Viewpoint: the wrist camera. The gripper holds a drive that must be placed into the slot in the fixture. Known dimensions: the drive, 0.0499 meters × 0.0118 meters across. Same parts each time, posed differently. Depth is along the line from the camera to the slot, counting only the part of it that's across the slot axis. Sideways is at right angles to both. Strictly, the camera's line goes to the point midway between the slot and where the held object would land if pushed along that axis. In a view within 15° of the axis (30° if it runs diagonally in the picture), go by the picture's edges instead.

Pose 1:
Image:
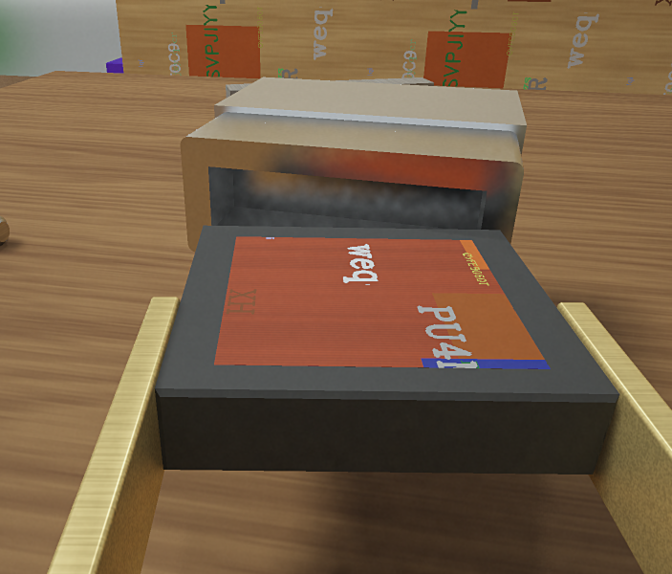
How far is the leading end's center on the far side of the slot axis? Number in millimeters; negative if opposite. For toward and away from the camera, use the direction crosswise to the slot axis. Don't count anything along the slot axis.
+2.4

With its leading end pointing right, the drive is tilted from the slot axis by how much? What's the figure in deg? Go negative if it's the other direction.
-14

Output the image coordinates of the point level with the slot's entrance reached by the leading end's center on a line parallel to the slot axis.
(359, 234)

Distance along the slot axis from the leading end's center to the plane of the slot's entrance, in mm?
10.5 mm

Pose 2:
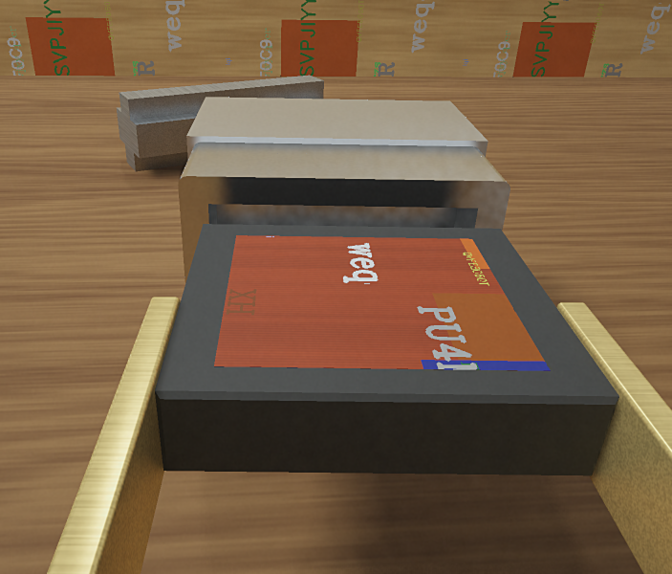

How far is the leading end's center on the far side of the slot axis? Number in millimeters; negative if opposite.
-2.8

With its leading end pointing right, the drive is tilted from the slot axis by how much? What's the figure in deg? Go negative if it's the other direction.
0

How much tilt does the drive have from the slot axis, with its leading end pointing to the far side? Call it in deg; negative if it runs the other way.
0

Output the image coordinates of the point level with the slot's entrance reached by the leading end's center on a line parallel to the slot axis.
(343, 223)

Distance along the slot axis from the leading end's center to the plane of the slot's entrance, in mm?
13.8 mm

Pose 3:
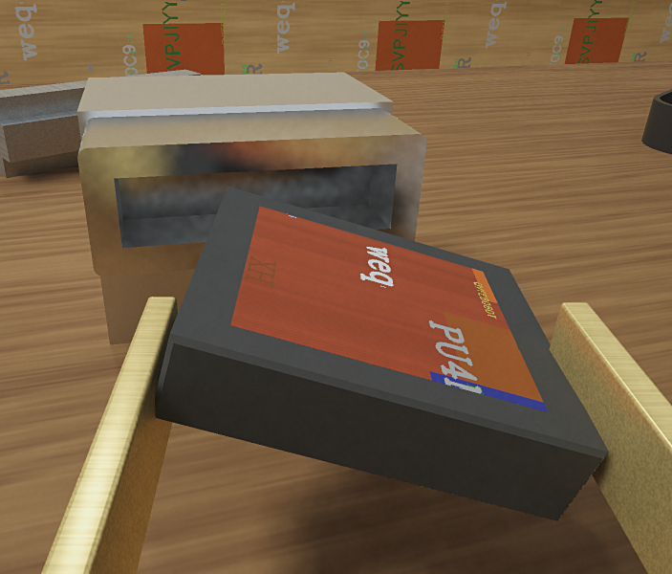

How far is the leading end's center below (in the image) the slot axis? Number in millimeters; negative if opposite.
+5.6

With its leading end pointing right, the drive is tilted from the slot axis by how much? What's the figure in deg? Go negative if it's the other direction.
+15

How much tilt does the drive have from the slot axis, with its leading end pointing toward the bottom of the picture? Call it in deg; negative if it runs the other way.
-1

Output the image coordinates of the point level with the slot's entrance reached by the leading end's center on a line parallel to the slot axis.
(337, 226)

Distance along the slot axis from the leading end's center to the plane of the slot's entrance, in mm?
13.7 mm

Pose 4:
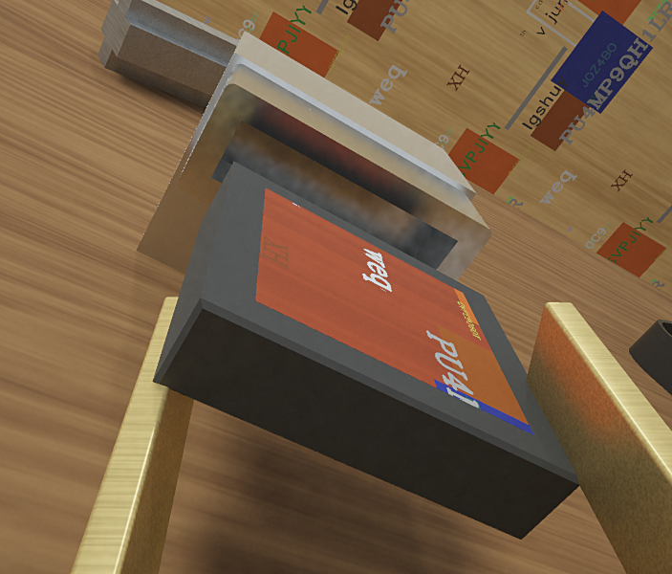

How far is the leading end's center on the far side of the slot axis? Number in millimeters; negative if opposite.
0.0

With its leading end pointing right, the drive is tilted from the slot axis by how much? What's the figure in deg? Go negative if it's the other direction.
0

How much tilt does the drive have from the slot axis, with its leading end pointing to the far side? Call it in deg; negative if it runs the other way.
0

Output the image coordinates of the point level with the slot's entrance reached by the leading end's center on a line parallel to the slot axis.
(338, 209)

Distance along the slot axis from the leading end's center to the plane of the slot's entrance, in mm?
22.1 mm

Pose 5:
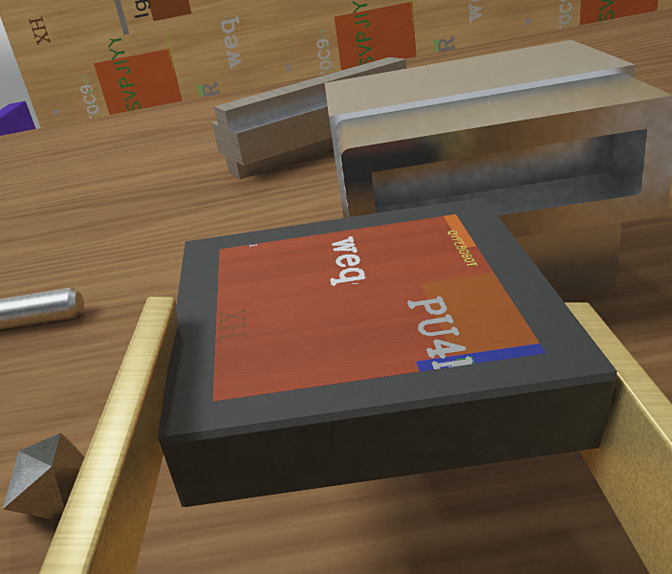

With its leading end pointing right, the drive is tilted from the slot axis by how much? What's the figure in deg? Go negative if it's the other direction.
-3

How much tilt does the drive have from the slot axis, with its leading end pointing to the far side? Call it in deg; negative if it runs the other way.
-6

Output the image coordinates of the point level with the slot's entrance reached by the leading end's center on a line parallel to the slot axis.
(332, 205)

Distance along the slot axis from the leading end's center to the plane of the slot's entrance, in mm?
19.7 mm

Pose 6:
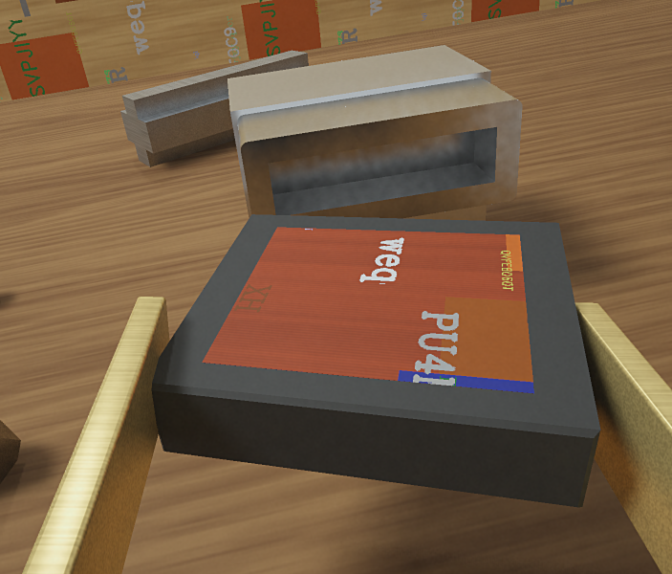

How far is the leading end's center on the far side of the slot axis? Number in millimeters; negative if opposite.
-4.8

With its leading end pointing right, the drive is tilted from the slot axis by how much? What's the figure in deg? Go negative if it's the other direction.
+19

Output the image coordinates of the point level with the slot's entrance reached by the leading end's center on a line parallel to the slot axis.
(353, 169)

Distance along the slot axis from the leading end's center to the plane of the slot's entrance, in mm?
38.6 mm

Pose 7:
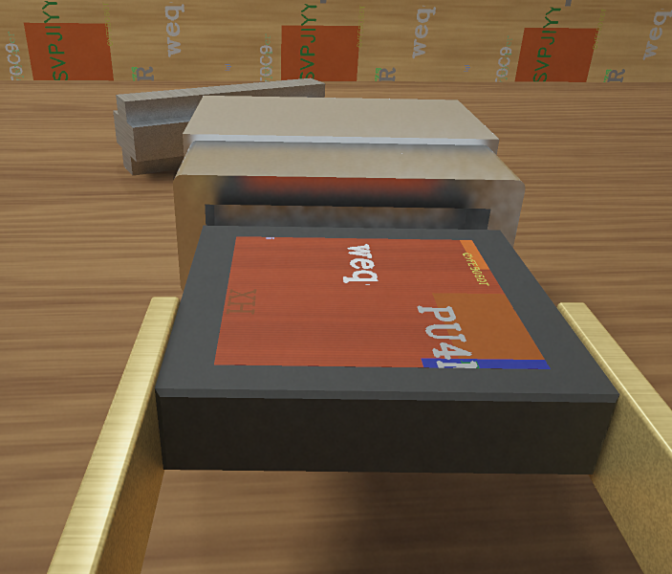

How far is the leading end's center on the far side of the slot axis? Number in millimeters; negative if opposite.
0.0

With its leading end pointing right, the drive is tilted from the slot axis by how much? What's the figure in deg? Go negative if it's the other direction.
0

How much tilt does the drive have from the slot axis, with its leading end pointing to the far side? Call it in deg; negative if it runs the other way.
0

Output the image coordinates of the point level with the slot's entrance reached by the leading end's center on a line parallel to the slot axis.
(346, 239)

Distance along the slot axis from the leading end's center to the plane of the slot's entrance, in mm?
7.3 mm

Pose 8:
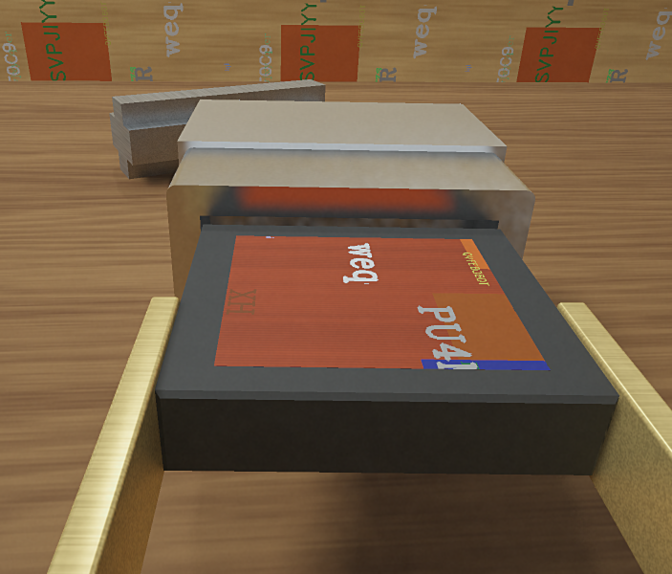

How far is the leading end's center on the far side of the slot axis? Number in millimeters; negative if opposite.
0.0

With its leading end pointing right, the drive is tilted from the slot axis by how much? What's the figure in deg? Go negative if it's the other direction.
0

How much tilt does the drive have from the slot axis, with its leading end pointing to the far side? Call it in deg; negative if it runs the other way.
0

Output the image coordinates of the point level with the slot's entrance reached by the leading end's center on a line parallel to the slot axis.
(348, 252)

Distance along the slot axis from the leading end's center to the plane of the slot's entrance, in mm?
1.7 mm
